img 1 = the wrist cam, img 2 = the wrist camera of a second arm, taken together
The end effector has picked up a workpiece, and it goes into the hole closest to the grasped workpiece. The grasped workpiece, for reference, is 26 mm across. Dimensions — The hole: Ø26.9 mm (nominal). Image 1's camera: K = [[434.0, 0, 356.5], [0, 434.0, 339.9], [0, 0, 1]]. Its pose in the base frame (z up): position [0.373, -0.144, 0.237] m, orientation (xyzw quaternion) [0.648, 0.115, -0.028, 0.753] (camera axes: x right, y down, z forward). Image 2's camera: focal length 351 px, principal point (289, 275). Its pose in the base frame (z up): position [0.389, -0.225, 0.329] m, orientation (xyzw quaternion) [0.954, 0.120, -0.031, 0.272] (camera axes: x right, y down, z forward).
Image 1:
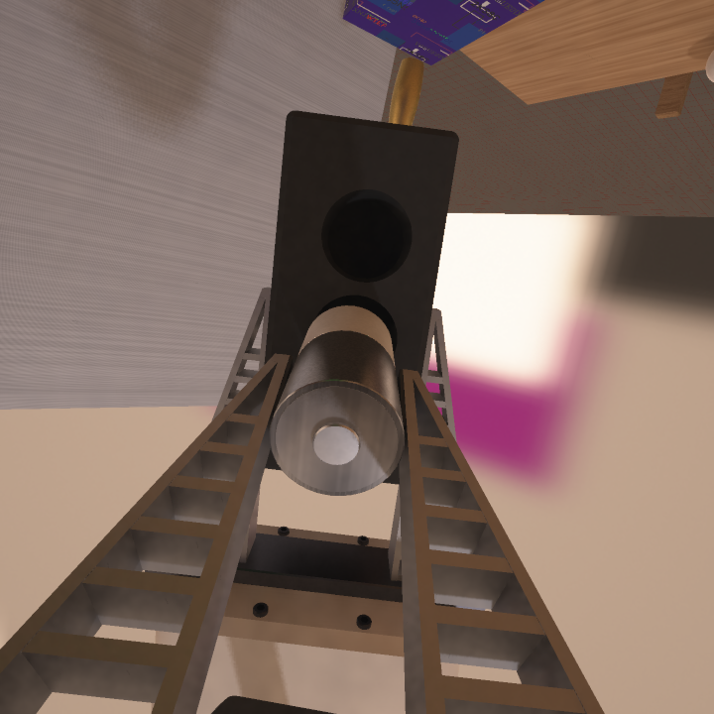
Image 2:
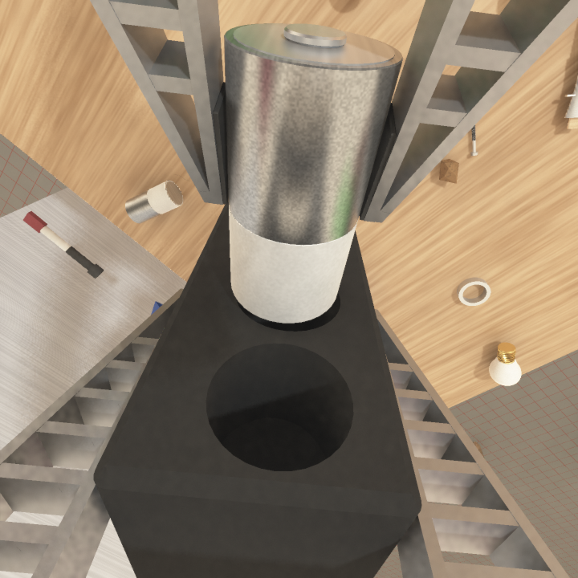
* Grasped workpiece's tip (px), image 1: (348, 347)
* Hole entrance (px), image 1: (353, 338)
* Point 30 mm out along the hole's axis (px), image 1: (351, 361)
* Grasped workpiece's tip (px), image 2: (284, 281)
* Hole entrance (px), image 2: (288, 294)
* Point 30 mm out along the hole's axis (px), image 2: (302, 181)
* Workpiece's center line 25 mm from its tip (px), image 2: (295, 191)
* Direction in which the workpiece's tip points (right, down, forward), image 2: [-0.09, 0.71, 0.69]
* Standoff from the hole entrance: 5 mm
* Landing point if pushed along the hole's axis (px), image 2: (282, 298)
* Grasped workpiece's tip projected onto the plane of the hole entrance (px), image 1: (348, 343)
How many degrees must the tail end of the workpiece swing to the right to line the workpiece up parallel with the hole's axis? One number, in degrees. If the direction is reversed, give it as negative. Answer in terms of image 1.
1
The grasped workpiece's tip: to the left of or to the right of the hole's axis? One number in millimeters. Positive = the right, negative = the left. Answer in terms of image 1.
-2
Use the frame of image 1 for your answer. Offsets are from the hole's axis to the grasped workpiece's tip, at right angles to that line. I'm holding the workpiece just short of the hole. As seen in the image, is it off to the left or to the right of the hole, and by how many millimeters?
To the left, 2 mm
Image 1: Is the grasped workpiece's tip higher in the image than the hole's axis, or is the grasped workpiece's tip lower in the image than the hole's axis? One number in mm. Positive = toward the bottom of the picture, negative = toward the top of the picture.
2
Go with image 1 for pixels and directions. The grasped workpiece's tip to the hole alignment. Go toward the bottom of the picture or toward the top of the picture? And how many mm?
Up, 2 mm
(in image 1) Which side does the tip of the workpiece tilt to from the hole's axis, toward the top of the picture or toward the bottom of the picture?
Up
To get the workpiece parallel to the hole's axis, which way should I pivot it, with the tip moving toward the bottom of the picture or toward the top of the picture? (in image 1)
Down
